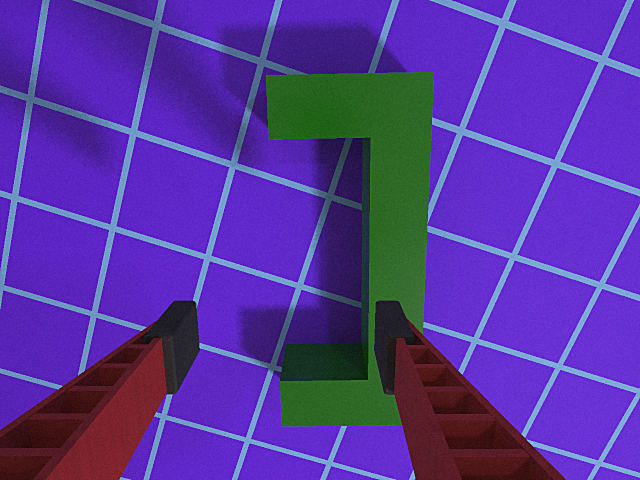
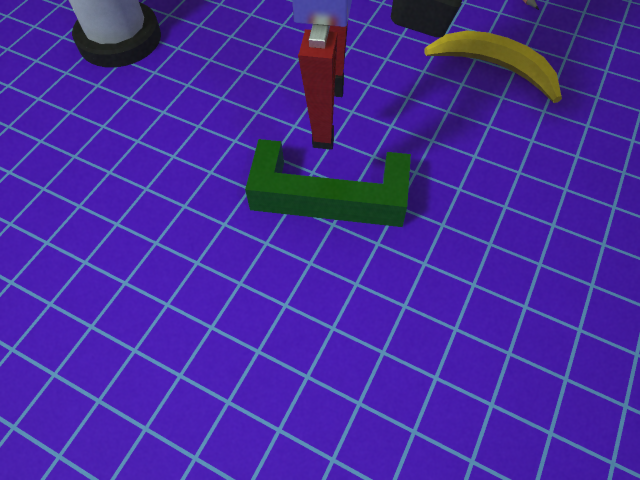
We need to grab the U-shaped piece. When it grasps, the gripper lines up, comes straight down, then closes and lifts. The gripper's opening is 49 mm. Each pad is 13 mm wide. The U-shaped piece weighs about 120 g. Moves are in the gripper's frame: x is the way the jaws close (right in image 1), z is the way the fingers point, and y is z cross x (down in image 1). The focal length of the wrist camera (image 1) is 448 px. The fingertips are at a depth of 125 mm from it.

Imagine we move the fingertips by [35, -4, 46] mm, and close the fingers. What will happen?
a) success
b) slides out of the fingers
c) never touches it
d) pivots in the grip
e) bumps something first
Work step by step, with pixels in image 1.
Open fingertips: [324, 264] and [455, 264]
Their height above the table: 26 mm
Way in: clear.
The fingers overlap it by 5 mm from their tips.
Width at the pads: 20 mm
Once gripped, the pads press on it head-on.
Weight: about 120 g
Center of mass: [367, 255], 10 mm horizontally from the middle of where it's gripped
The pads can hold that.
Answer: a

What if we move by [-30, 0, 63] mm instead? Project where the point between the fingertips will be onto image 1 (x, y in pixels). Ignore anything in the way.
[225, 260]

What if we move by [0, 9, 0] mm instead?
[287, 355]

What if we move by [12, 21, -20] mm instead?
[330, 440]

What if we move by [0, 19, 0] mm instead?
[287, 385]

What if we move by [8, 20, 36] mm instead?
[317, 334]

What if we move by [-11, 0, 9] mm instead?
[252, 313]
